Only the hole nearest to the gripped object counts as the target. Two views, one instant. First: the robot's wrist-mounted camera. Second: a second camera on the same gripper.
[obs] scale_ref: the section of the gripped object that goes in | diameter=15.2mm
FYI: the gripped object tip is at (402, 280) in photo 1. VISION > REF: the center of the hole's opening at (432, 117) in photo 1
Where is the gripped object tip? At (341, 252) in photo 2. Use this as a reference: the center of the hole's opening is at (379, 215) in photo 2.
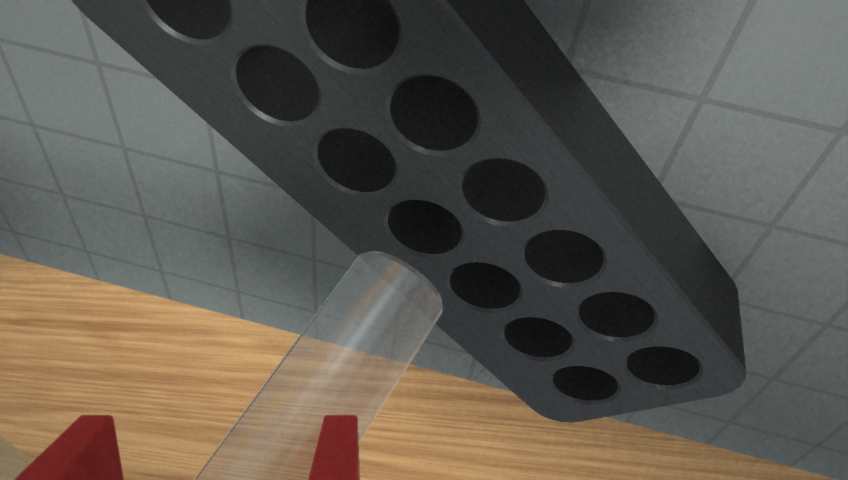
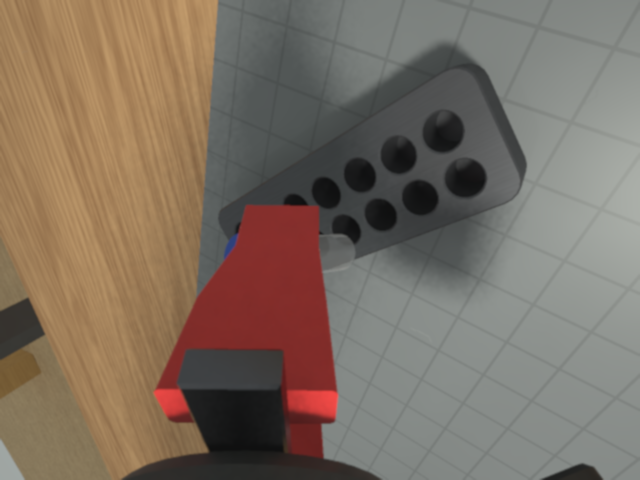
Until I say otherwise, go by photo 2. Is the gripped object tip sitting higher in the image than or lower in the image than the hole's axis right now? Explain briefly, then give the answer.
Tip at (341, 252), hole at (379, 215)
Gap along the axis ≈ 37.3 mm
Pushed straight in, it lands at (373, 221)
Its miss has a component of 6.9 px toward the bottom of the picture
Scale that way ≈ 1.87 px/mm
Offset = 6.9 / 1.87 = 3.7 mm
So: Lower
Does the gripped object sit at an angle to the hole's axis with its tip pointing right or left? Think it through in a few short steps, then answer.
Tip at (341, 252)
10 mm back along its center line: (328, 253)
If it were straight, that would be at (330, 262)
The difference has a component of 3.5 px left
At about 2.26 px/mm, that's 3.5 / 2.26 = 1.5 mm
Its tail end leans asin(1.5 / 10) = 9° that way, so its tip points right
So: Right
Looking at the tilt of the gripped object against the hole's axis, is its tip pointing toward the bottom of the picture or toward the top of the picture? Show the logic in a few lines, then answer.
Tip at (341, 252)
10 mm back along its center line: (328, 253)
If it were straight, that would be at (330, 262)
The difference has a component of 7.2 px toward the top of the picture
At about 2.16 px/mm, that's 7.2 / 2.16 = 3.3 mm
Its tail end leans asin(3.3 / 10) = 19° that way, so its tip points toward the bottom of the picture
So: Down
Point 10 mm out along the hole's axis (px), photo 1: (419, 150)
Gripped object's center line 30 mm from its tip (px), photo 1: (281, 456)
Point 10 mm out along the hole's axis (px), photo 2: (372, 223)
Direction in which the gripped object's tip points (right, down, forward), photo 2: [0.57, -0.05, 0.82]
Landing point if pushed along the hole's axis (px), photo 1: (453, 131)
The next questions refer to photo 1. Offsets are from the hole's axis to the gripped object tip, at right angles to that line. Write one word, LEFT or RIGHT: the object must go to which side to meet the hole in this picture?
LEFT
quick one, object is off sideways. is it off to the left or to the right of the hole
to the right
